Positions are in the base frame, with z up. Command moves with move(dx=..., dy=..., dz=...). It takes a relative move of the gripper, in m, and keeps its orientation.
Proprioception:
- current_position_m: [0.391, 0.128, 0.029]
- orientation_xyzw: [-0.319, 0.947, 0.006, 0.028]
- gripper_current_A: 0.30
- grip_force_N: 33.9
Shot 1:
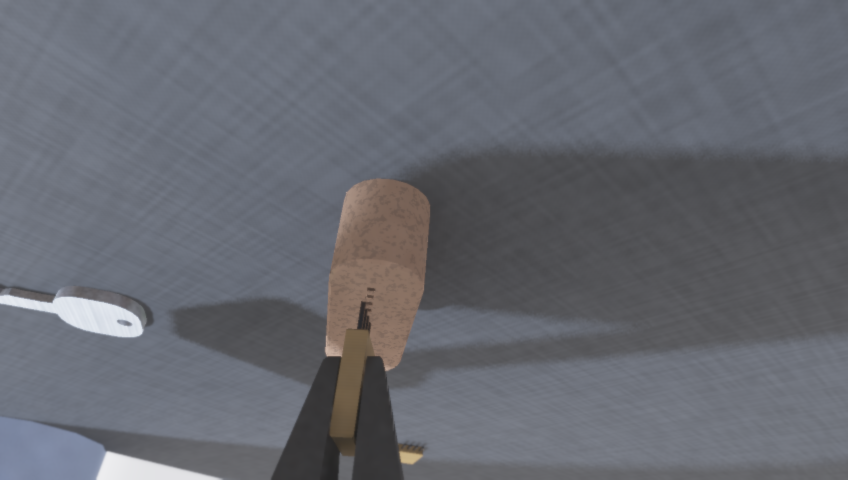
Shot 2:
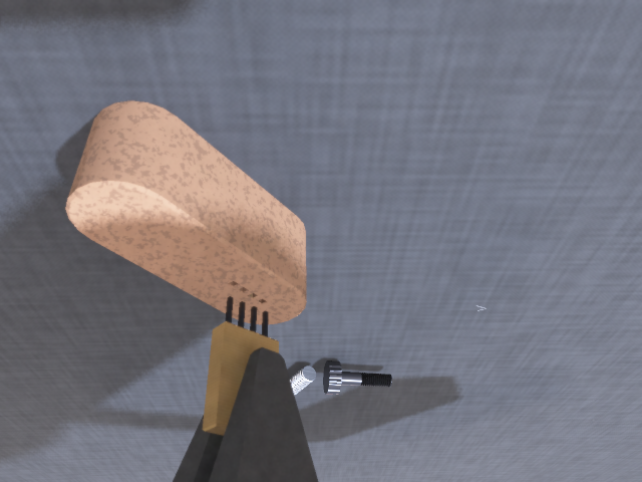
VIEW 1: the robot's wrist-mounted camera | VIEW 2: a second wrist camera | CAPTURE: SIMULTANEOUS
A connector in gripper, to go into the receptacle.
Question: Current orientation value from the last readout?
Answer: [-0.319, 0.947, 0.006, 0.028]
